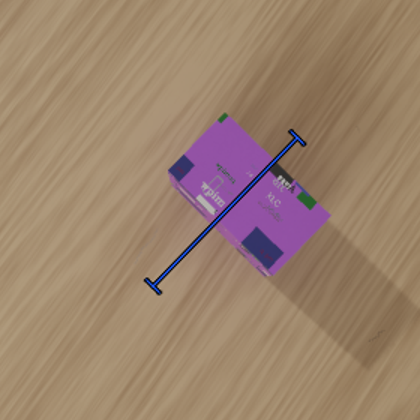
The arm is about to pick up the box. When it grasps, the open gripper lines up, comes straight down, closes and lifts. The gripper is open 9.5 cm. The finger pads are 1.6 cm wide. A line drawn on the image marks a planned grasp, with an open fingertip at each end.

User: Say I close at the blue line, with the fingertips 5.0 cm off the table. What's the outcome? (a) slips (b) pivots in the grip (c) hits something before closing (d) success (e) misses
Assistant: d
